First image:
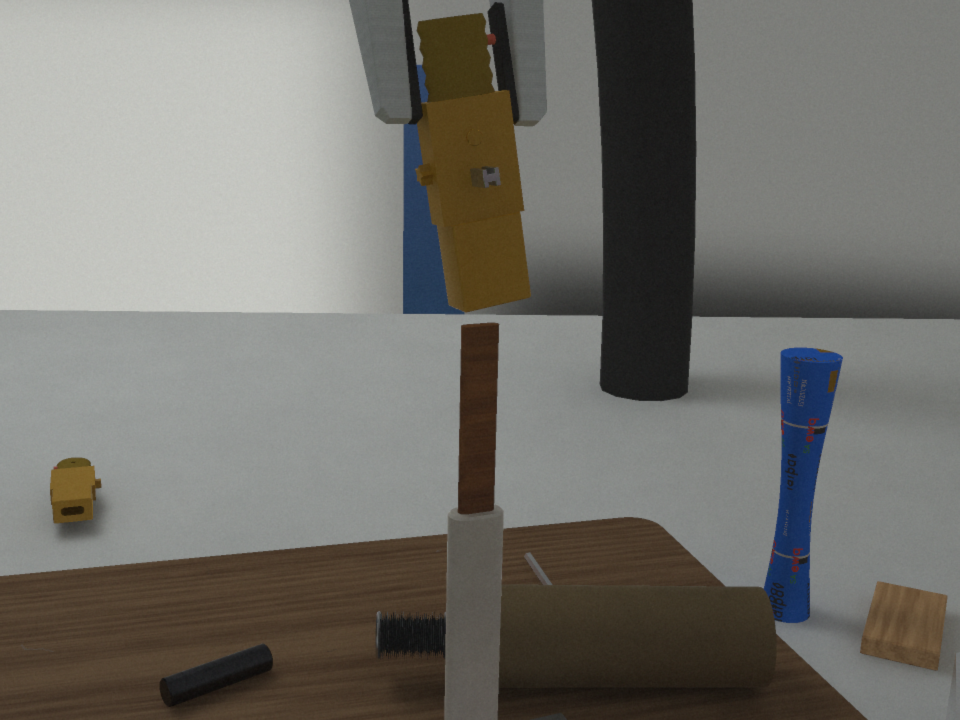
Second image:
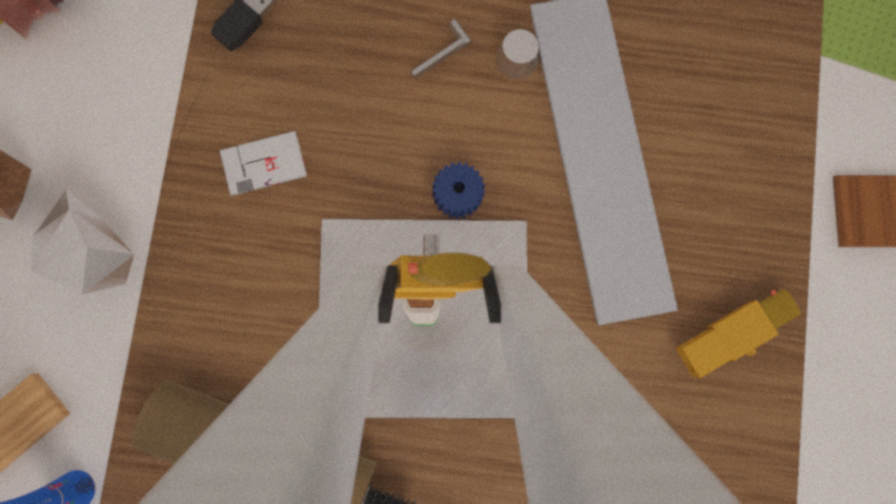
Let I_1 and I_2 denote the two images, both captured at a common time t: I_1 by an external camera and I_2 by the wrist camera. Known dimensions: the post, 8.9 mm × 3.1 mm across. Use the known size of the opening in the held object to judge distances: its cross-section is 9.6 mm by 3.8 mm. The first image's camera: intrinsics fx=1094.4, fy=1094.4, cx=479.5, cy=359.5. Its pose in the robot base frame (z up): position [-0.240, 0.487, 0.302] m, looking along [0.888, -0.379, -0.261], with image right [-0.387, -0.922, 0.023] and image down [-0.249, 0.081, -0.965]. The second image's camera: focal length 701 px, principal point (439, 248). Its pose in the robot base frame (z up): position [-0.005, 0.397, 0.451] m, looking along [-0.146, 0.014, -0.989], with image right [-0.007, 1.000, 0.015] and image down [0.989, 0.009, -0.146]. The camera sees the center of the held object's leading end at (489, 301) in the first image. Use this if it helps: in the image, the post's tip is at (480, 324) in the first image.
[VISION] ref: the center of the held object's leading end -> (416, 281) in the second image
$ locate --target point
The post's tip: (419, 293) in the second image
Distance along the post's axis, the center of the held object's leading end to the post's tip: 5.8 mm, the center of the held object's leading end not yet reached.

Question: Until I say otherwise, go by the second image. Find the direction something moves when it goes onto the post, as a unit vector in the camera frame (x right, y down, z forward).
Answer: [-0.01, 0.15, 0.99]

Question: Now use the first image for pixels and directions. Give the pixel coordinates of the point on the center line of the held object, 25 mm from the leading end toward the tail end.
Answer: (474, 187)

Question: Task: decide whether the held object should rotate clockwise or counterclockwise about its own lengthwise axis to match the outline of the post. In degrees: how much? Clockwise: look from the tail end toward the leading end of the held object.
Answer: 1° clockwise

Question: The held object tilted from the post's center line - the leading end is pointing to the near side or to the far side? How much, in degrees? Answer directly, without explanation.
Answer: 1° to the far side

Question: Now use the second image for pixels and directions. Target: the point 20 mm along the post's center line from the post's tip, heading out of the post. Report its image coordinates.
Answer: (418, 287)

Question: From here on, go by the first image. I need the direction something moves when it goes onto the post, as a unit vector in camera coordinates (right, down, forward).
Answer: [-0.02, 0.97, 0.26]

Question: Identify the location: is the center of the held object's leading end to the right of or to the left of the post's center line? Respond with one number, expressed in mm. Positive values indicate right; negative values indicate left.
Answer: 2.0

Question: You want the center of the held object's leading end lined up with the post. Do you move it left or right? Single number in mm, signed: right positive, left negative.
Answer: -2.0

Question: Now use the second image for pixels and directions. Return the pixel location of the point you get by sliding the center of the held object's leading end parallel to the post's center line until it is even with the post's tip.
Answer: (416, 283)

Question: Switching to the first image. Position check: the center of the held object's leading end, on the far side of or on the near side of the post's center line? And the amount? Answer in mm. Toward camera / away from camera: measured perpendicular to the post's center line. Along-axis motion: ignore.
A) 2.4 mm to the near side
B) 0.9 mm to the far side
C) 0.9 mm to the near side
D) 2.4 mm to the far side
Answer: A

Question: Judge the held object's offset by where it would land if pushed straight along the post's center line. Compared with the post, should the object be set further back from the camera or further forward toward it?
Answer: Further back

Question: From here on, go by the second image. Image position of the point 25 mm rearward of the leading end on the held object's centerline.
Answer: (429, 276)

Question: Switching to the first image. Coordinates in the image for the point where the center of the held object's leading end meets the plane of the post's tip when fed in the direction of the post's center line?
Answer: (489, 327)

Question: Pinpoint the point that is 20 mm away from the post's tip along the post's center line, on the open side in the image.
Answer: (482, 235)

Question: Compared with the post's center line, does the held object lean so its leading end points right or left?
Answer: Right

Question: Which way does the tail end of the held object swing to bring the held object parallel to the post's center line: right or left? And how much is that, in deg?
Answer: 9° right
